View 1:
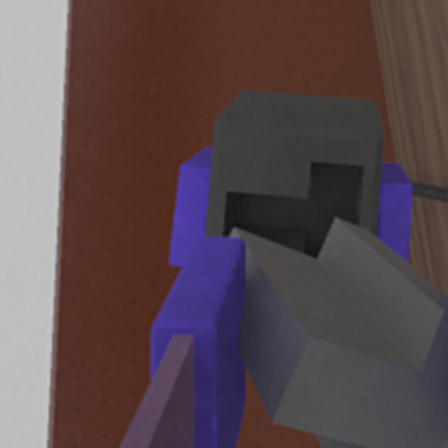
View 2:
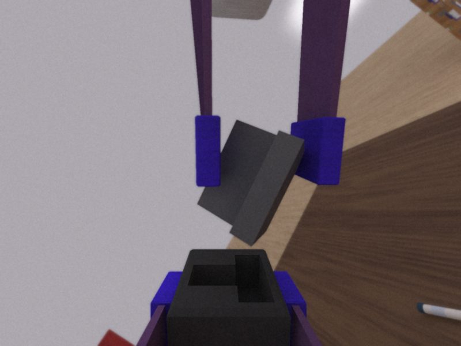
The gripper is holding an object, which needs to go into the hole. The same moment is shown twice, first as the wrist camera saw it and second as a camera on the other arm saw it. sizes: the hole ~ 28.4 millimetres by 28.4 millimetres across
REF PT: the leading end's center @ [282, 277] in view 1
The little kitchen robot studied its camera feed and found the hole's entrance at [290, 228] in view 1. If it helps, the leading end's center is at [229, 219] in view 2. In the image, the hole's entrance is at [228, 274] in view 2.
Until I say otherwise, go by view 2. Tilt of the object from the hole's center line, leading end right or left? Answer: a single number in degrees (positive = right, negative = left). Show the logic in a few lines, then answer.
Leading end at [229, 219]
30 mm back along its center line: [265, 145]
If it were straight, that would be at [229, 136]
The difference has a component of 36.2 px right
At about 2.83 px/mm, that's 36.2 / 2.83 = 12.8 mm
Its tail end leans asin(12.8 / 30) = 25° that way, so its leading end points left
Answer: -25
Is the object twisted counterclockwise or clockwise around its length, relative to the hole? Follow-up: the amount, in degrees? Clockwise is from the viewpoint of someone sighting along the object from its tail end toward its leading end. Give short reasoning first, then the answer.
Across its leading end, its midline runs from [202, 203] to [259, 237]
Matched to the hole, that would run from [198, 205] to [260, 233]
So it's rolled about 23° clockwise
Answer: Clockwise, 23 degrees
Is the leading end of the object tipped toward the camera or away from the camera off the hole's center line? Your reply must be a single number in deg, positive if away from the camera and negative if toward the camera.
-3
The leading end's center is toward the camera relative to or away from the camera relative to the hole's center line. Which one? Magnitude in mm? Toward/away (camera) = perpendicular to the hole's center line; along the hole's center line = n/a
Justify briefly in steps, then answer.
View 2: leading end at [229, 219], hole at [228, 274]
View 1: leading end at [282, 277], hole at [290, 228]
Let g be the gap along the axis, d the offset away from view 2's camera, and s the offset to the right in view 2
s ≈ 0.5 mm
In view 2 it looks 18.0 mm out along the axis: 0.84 g + 0.55 d = 18.0
In view 1 it looks 7.9 mm out along the axis: 0.38 g - 0.92 d - 0.11 s = 7.9
Solving: g = 21.3 mm, d = 0.2 mm
Answer: Away, 0.2 mm
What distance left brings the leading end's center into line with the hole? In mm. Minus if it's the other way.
0.5
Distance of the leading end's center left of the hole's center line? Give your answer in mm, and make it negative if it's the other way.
-0.5
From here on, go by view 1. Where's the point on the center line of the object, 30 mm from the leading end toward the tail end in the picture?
[361, 384]
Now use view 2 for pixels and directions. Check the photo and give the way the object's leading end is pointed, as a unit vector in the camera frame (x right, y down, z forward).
[-0.43, 0.90, 0.07]
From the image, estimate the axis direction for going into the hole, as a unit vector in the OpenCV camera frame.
[0.00, 0.99, 0.12]
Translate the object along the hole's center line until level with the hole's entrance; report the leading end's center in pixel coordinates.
[229, 273]
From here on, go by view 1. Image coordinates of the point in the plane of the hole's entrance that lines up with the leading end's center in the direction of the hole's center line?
[293, 227]
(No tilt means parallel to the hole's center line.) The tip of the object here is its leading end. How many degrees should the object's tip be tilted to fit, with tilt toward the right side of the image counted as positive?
25°
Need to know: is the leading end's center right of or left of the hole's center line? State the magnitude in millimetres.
Right, 0.5 mm
